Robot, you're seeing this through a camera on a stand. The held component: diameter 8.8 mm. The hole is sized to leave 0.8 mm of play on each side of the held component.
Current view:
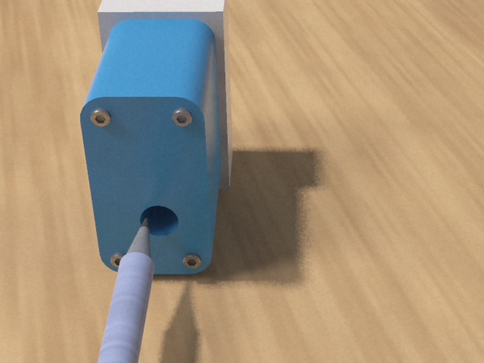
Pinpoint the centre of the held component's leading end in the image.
[146, 219]
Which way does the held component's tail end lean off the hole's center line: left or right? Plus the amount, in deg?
0°
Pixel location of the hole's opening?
[159, 221]
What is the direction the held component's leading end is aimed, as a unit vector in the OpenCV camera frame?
[0.03, -0.57, 0.82]
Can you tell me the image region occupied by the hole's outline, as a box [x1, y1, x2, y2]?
[140, 205, 178, 236]
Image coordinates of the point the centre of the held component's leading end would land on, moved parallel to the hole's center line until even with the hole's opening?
[146, 219]
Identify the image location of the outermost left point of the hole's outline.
[140, 217]
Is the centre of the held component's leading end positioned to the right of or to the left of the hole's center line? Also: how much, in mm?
left, 3 mm
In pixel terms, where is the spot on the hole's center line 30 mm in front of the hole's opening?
[145, 296]
